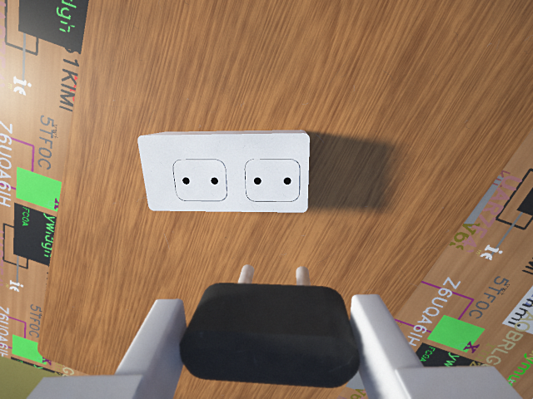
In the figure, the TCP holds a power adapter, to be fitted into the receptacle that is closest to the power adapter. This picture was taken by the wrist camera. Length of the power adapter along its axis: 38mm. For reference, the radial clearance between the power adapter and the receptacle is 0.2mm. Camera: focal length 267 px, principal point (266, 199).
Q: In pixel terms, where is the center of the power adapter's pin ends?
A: (275, 270)
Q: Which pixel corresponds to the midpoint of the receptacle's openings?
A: (272, 180)
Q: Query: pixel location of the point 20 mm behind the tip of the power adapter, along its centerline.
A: (271, 309)
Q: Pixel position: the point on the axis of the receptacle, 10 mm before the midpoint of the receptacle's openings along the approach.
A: (271, 185)
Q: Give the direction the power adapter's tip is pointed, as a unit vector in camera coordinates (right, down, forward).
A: [0.08, -0.31, 0.95]
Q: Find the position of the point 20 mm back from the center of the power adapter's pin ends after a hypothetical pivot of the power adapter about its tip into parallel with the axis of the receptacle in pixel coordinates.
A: (271, 309)
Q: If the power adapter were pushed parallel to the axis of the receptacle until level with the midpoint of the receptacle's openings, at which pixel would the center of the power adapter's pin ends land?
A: (282, 198)
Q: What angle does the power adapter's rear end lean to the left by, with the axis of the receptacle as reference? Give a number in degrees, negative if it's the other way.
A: 0
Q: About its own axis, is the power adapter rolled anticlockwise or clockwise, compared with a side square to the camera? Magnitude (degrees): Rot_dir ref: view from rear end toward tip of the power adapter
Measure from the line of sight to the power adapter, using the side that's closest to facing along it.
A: Anticlockwise, 5°
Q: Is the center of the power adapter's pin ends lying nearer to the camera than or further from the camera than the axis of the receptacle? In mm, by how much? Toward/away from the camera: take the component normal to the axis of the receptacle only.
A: Further, 10 mm
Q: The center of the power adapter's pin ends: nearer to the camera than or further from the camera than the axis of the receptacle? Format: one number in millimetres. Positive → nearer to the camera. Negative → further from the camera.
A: -10
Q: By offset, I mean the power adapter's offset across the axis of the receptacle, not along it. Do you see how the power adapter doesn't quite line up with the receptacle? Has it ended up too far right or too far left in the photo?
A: It's ended up too far right.
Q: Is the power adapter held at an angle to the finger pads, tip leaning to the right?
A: Yes
